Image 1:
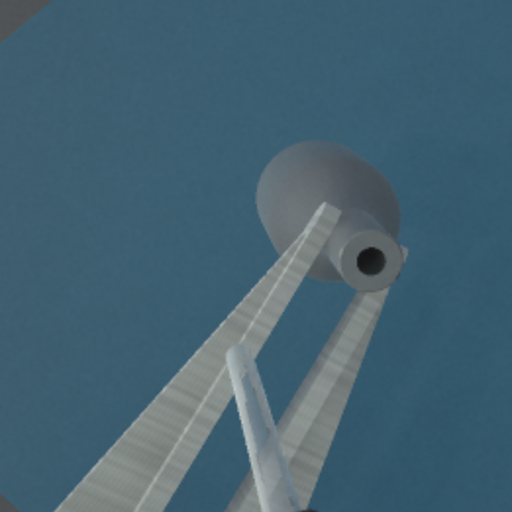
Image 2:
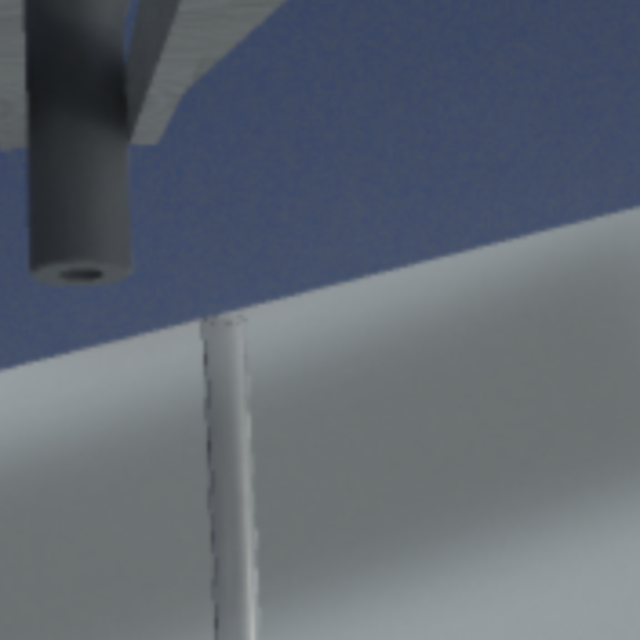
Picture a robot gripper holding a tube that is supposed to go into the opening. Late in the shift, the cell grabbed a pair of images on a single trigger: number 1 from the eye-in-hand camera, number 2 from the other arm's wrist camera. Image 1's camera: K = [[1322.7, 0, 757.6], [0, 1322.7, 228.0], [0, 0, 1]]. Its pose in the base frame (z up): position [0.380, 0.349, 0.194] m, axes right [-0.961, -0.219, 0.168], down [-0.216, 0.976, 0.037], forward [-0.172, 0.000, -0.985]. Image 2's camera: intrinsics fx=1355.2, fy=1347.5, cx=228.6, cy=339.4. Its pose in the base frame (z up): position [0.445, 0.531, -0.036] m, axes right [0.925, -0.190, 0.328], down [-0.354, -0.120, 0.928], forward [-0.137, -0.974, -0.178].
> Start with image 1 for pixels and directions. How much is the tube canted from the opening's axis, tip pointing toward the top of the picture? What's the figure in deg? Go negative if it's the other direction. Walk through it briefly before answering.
Tip at (239, 356)
50 mm back along its center line: (261, 435)
If it were straight, that would be at (259, 436)
The difference has a component of 0.5 px toward the top of the picture
At about 6.32 px/mm, that's 0.5 / 6.32 = 0.1 mm
Its rear end leans asin(0.1 / 50) = 0° that way
=> 0
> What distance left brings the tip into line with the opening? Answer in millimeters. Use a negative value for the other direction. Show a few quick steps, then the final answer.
Tip at (239, 356), opening at (371, 261)
Gap along the axis ≈ 11.8 mm
Pushed straight in, it lands at (235, 341)
Its miss has a component of 140.2 px left
Scale that way ≈ 5.36 px/mm
Offset = 140.2 / 5.36 = 26.2 mm
=> -26.2
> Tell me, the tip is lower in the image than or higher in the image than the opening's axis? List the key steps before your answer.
Tip at (239, 356), opening at (371, 261)
Gap along the axis ≈ 11.8 mm
Pushed straight in, it lands at (235, 341)
Its miss has a component of 67.4 px toward the bottom of the picture
Scale that way ≈ 4.96 px/mm
Offset = 67.4 / 4.96 = 13.6 mm
=> Lower
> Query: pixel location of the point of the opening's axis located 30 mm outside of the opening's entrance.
(396, 291)
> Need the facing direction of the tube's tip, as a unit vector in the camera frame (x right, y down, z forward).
[-0.42, -0.16, 0.90]
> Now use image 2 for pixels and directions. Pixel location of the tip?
(223, 320)
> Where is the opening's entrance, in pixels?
(81, 275)
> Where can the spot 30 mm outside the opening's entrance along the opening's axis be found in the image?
(87, 517)
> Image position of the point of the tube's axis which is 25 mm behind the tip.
(234, 560)
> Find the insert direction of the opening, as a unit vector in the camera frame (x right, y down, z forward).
[-0.05, -0.98, 0.19]
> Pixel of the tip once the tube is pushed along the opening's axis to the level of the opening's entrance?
(218, 213)
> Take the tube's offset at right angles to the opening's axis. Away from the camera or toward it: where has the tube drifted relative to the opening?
Toward it
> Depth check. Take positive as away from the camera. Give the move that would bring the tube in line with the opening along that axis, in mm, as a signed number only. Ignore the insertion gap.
+24.8
